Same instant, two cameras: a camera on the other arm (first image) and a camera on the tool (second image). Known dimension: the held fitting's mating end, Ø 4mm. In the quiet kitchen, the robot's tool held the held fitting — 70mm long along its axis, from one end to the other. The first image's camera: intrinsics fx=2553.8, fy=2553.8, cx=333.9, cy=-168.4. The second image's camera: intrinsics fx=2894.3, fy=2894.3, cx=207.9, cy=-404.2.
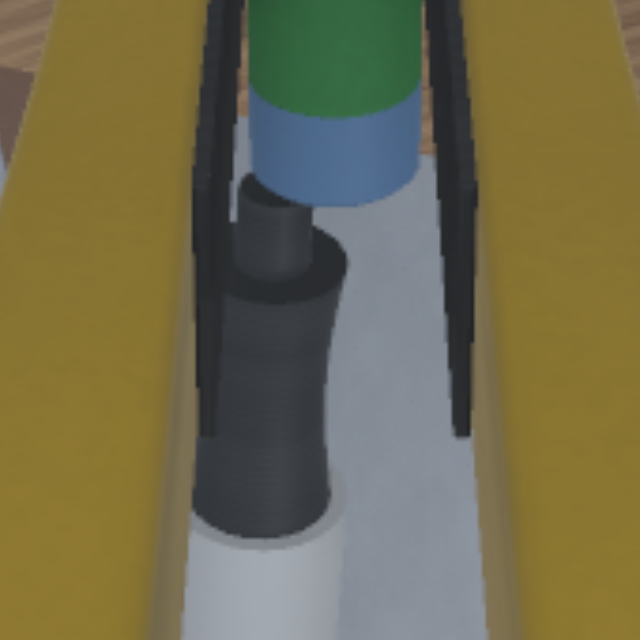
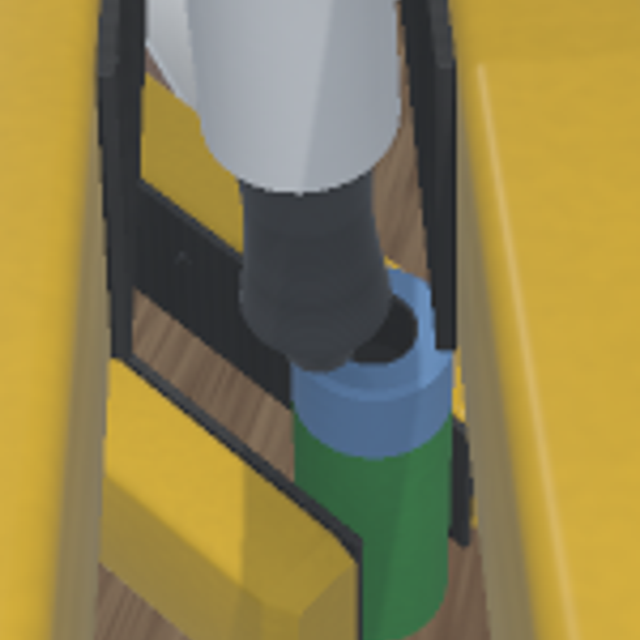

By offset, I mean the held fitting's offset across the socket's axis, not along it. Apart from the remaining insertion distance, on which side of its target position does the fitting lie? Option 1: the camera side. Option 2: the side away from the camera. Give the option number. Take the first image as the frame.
1
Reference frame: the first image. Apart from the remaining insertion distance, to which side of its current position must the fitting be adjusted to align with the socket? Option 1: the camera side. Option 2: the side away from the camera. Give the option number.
2
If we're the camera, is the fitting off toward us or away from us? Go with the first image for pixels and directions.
toward us
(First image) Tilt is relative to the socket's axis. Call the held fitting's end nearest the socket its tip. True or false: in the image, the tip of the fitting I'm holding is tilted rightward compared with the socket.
True
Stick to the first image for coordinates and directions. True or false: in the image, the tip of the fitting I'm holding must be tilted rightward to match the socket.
False
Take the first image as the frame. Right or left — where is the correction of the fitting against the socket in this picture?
Right
